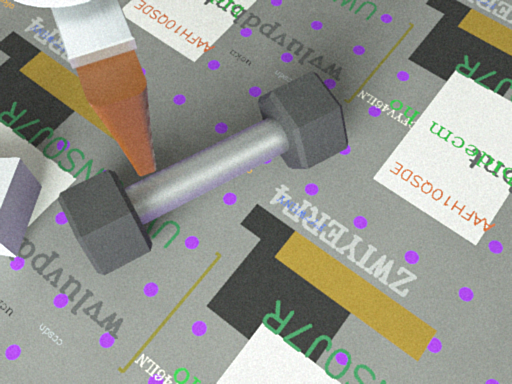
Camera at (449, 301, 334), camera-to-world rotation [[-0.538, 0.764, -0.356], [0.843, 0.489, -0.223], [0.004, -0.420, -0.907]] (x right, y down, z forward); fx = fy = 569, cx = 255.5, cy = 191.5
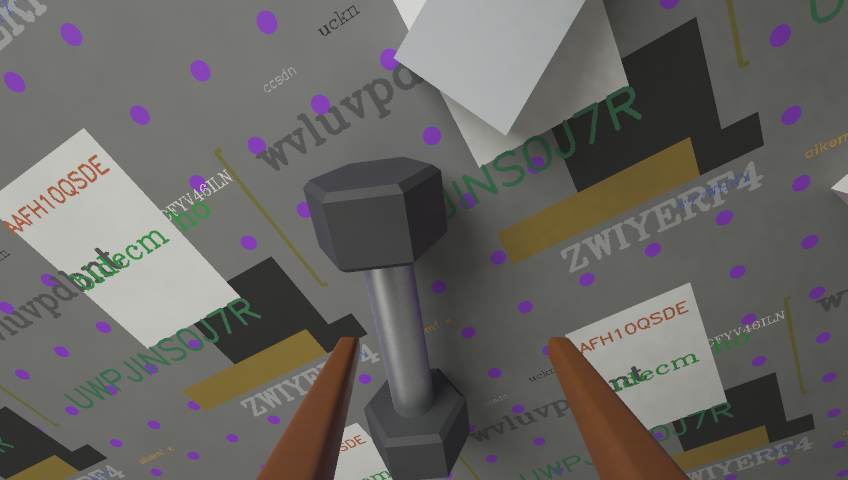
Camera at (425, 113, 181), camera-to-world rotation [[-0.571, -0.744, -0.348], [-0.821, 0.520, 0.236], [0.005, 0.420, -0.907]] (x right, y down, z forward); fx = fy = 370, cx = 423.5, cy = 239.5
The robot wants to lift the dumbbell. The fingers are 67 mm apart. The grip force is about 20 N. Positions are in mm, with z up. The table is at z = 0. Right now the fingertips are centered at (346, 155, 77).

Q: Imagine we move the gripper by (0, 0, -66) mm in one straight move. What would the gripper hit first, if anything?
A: The dumbbell

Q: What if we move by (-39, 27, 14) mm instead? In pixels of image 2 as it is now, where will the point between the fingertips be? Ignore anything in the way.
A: (453, 471)

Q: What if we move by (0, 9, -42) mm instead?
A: (430, 292)

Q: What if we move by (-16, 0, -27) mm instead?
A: (469, 327)

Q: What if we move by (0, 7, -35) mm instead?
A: (435, 298)
